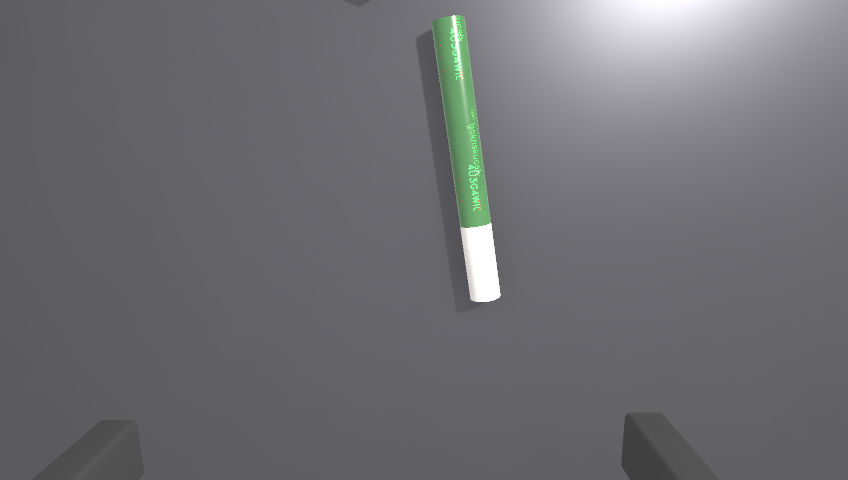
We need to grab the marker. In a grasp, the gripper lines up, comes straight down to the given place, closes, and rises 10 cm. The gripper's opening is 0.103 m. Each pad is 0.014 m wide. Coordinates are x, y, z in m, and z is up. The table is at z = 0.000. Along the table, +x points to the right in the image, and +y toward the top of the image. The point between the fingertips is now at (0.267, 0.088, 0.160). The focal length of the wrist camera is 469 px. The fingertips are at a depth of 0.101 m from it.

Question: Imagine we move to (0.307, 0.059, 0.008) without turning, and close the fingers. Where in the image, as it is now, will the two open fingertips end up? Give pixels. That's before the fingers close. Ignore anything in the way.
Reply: (386, 318) and (576, 315)

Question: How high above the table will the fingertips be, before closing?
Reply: 0.008 m

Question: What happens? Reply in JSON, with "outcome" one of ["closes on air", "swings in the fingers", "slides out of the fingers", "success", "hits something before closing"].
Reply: {"outcome": "closes on air"}
